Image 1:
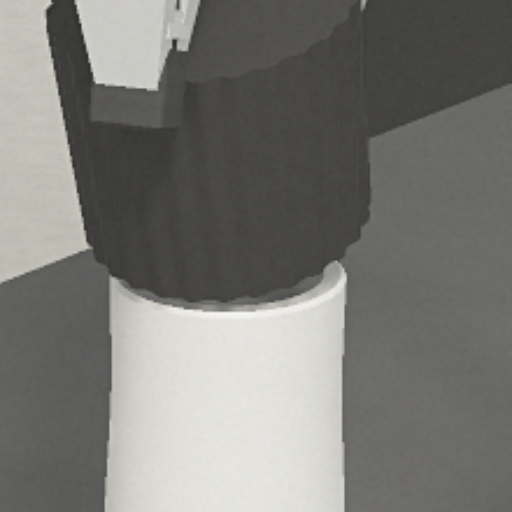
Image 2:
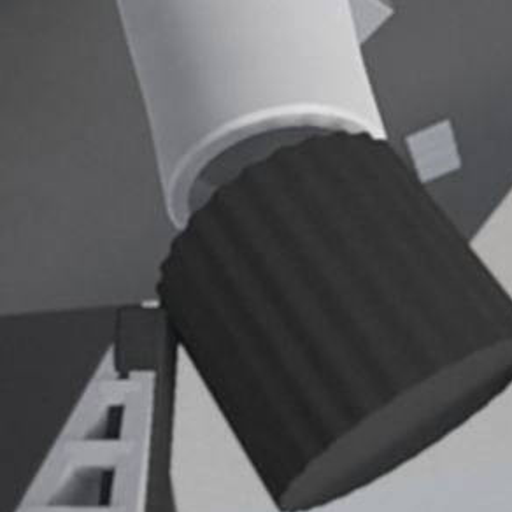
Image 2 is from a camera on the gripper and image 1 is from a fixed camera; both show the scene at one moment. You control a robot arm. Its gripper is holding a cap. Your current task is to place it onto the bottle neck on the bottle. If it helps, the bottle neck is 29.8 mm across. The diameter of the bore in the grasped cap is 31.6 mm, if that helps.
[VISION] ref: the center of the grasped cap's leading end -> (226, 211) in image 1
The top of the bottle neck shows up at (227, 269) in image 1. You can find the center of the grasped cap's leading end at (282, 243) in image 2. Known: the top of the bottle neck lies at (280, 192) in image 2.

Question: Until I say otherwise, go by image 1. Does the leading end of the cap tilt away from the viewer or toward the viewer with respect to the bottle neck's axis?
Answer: away
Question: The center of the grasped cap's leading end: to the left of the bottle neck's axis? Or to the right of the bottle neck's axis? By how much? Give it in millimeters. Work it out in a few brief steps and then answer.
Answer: Leading end at (226, 211), bottle neck at (227, 269)
Gap along the axis ≈ 7.1 mm
Pushed straight on, it lands at (226, 265)
Its miss has a component of 1.8 px to the left
Scale that way ≈ 7.91 px/mm
Offset = 1.8 / 7.91 = 0.2 mm
=> 0.2 mm left
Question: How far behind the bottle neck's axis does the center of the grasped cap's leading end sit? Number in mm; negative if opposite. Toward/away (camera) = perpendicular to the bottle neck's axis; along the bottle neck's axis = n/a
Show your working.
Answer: Image 1: leading end at (226, 211), bottle neck at (227, 269)
Image 2: leading end at (282, 243), bottle neck at (280, 192)
Let g be the gap along the axis, d the offset away from image 1's camera, and s the offset to the right in image 1
s ≈ -0.2 mm
In image 1 it looks 7.1 mm out along the axis: 0.94 g + 0.35 d = 7.1
In image 2 it looks -1.3 mm across the axis (right is positive): -0.95 d - 0.31 s = -1.3
Solving: g = 7.0 mm, d = 1.4 mm
=> 1.4
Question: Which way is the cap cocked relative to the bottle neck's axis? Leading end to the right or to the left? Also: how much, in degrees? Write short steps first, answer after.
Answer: Leading end at (226, 211)
20 mm back along its center line: (210, 71)
If it were straight, that would be at (229, 50)
The difference has a component of 18.4 px to the left
At about 8.47 px/mm, that's 18.4 / 8.47 = 2.2 mm
Its rear end leans asin(2.2 / 20) = 6° that way, so its leading end points to the right
=> 6° right
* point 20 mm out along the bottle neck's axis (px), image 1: (230, 112)
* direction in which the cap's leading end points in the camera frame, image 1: [0.12, 0.69, 0.72]
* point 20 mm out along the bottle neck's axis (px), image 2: (315, 328)
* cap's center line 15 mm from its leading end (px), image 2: (344, 333)
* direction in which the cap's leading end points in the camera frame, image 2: [-0.51, -0.81, 0.31]
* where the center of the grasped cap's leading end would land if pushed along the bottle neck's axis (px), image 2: (271, 198)
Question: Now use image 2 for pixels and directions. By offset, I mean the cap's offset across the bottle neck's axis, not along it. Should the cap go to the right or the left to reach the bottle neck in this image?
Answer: The right
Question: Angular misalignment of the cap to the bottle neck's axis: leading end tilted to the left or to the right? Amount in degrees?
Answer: 18° left
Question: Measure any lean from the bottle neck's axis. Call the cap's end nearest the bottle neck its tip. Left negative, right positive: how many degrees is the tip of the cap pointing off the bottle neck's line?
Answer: -18°
